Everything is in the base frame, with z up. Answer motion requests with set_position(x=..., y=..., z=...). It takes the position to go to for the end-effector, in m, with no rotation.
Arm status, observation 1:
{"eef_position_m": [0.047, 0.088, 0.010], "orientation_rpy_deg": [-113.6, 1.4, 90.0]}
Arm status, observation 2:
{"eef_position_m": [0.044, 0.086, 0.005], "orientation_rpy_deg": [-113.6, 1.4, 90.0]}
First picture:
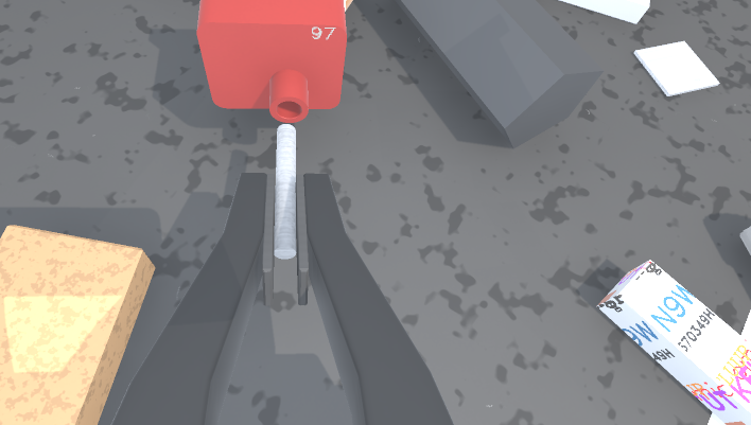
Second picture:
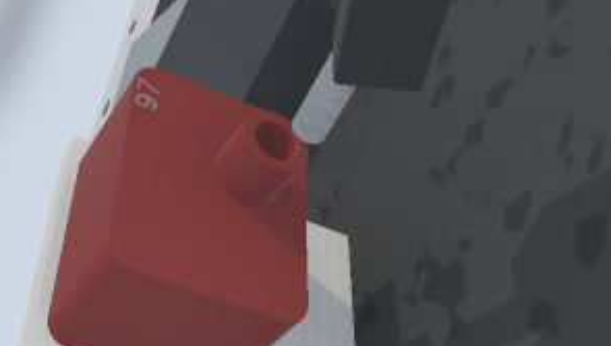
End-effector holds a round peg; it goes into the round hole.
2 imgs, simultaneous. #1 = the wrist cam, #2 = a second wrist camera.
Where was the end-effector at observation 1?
[0.047, 0.088, 0.010]

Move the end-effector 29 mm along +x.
set_position(x=0.073, y=0.086, z=0.005)
